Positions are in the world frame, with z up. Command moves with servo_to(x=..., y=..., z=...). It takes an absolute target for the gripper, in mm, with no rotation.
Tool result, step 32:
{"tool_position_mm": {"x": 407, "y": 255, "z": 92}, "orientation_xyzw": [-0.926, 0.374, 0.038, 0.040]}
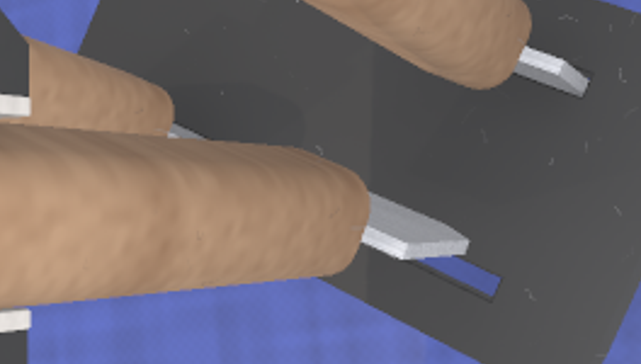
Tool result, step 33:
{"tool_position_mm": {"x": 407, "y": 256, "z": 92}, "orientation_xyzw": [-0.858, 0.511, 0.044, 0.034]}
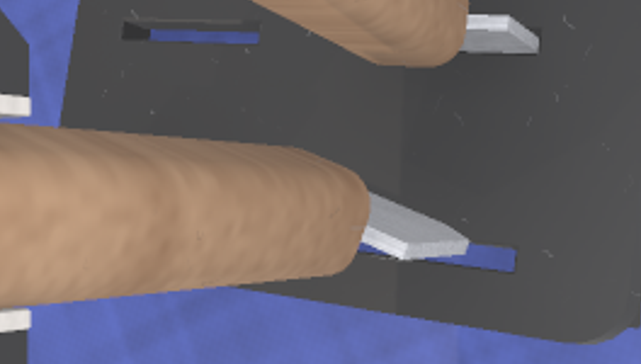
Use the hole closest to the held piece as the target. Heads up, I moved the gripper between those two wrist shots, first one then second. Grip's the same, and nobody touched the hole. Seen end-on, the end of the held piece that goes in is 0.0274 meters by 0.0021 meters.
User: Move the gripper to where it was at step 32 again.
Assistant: servo_to(x=407, y=255, z=92)
